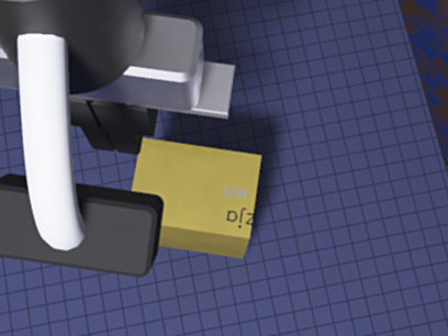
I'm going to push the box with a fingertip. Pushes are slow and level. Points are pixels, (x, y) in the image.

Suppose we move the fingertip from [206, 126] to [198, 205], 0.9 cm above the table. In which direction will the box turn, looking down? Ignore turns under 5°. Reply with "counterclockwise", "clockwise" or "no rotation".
no rotation
